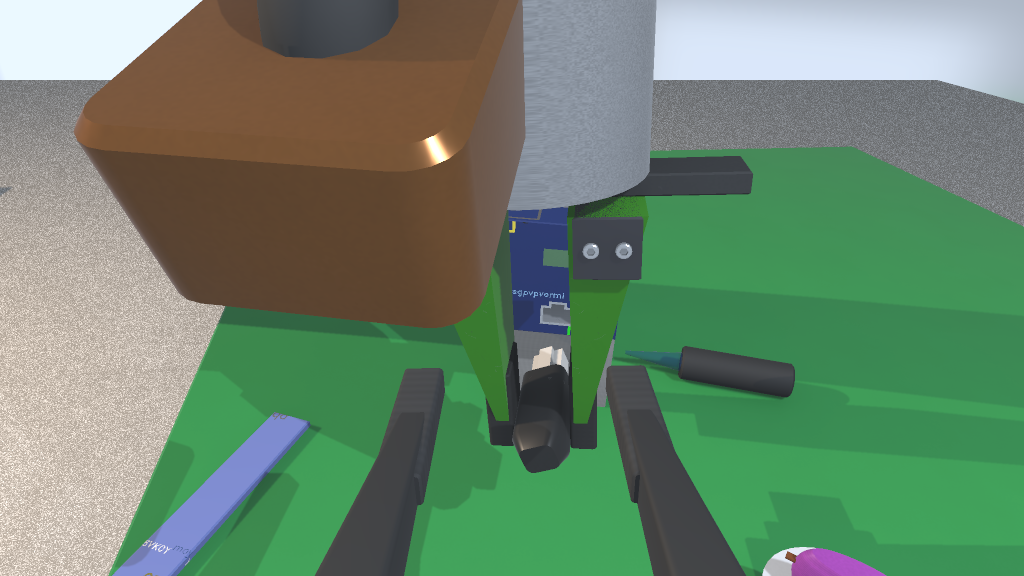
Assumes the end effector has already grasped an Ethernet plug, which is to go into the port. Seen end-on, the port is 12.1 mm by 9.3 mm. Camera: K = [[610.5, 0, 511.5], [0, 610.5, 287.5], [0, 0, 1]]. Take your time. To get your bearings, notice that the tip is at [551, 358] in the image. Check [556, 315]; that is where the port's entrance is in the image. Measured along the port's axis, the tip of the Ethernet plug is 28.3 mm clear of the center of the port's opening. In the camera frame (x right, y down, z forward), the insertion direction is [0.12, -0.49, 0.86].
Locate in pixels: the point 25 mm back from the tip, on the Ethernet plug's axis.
[546, 399]
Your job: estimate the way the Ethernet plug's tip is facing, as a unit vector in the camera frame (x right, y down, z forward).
[0.12, -0.47, 0.87]
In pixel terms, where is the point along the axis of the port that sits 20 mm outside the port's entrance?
[553, 342]
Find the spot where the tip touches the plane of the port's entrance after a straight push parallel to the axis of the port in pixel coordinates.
[555, 319]
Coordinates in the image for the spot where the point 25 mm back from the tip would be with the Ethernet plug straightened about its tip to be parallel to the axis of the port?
[546, 401]
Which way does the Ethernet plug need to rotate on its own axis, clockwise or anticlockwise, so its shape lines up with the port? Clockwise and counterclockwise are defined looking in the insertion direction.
Clockwise
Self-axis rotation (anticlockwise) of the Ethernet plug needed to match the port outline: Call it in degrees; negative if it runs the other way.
-25
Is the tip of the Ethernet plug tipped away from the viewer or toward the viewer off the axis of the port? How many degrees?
1 degree away
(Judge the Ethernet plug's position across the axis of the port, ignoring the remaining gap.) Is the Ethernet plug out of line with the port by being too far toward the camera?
No
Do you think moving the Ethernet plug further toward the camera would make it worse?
No
